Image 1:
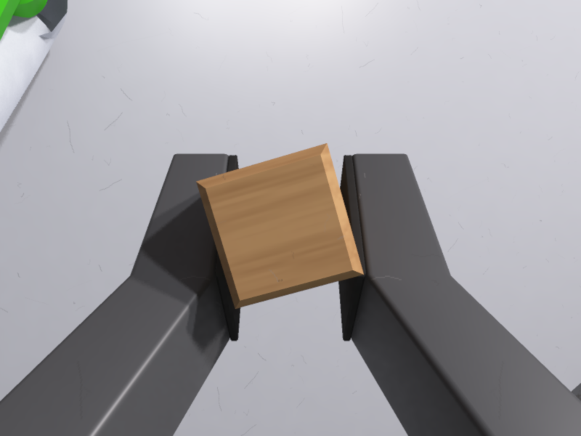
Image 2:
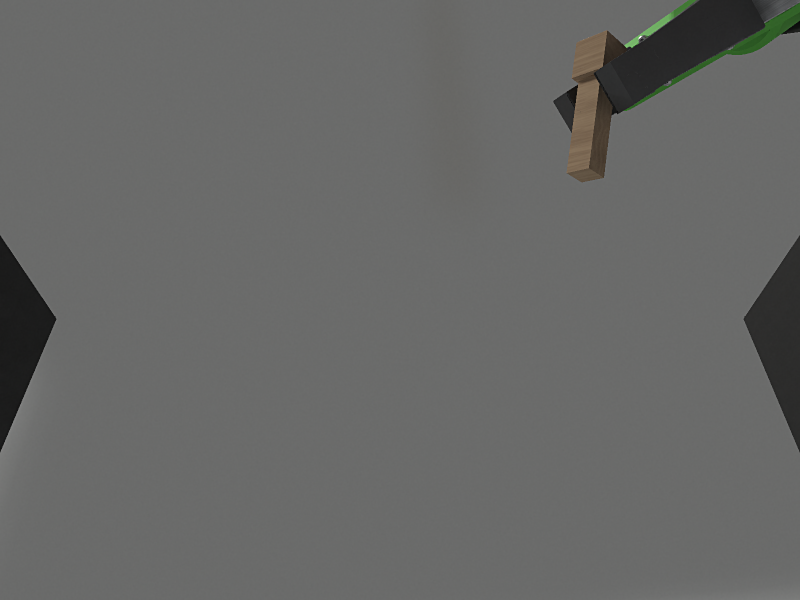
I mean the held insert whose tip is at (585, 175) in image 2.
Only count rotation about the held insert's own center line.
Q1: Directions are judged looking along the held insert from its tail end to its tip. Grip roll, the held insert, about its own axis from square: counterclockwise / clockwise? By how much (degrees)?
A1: Counterclockwise, 16.1 degrees
